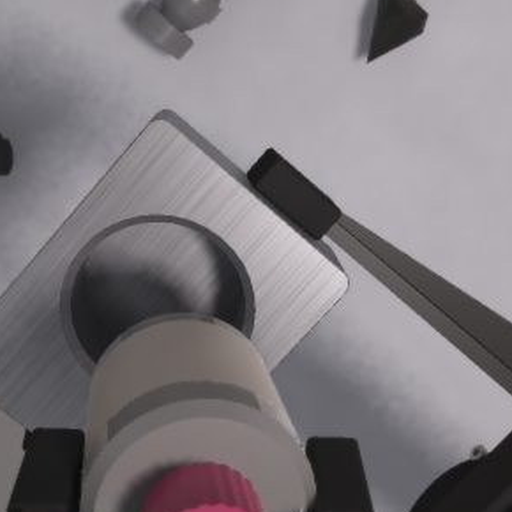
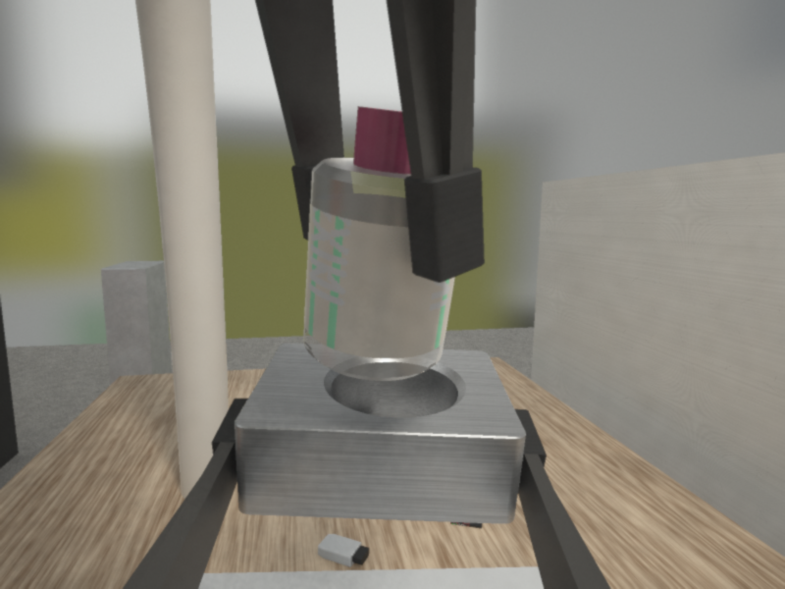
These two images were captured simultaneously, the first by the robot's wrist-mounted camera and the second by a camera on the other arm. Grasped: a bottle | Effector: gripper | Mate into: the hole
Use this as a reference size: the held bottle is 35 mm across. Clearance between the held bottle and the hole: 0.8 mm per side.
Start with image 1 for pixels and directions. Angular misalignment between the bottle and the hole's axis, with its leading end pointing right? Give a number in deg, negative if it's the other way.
-6.1
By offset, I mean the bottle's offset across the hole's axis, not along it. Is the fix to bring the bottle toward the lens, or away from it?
Toward the lens, 11.8 mm.
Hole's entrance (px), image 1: [157, 310]
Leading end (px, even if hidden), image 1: [179, 395]
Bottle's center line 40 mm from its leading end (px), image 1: [198, 498]
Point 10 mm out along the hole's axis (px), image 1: [154, 325]
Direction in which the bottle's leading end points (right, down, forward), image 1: [-0.15, -0.22, 0.96]
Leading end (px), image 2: [372, 348]
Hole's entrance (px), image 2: [394, 381]
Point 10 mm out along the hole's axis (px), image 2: [396, 348]
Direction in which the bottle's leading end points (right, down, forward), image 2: [-0.11, 0.93, 0.35]
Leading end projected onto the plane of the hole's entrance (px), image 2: [370, 400]
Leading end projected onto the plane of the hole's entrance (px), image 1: [182, 368]
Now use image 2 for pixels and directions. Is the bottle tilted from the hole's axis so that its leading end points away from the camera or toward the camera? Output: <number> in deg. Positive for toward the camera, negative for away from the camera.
-4.9
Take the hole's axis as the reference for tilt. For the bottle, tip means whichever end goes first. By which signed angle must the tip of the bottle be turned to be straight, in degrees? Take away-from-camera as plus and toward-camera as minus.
-4.9°
